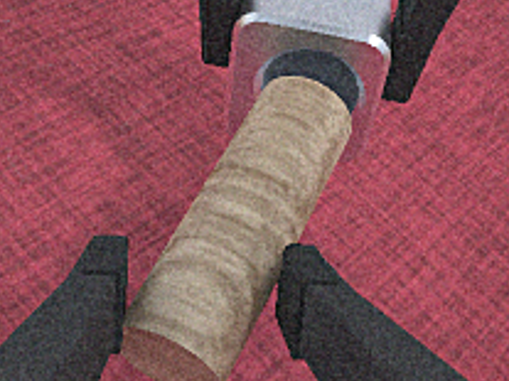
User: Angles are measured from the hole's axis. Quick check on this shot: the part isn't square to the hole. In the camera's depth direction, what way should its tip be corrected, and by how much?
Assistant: Away from the camera, 8°
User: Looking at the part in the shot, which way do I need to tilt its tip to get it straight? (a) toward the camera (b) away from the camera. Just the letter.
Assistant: b
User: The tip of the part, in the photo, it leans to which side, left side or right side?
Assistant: right
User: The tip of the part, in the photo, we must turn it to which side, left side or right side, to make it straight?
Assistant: left
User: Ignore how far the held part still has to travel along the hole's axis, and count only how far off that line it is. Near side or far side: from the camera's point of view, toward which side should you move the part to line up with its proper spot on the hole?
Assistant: Far side
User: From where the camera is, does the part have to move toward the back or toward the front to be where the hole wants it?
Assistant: back
